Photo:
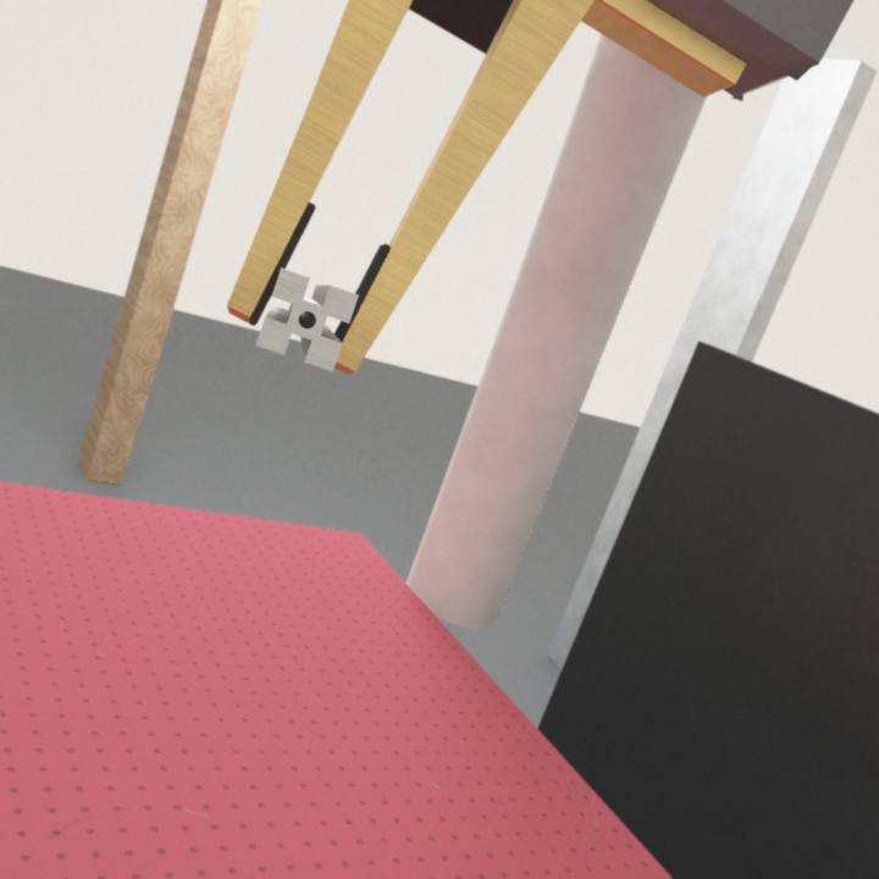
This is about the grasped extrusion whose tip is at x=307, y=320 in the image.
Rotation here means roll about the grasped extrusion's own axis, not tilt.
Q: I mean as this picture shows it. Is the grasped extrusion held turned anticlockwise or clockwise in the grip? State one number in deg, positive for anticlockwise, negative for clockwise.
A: 9

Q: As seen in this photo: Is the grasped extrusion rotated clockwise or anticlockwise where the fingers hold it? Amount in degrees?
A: 9 deg anticlockwise
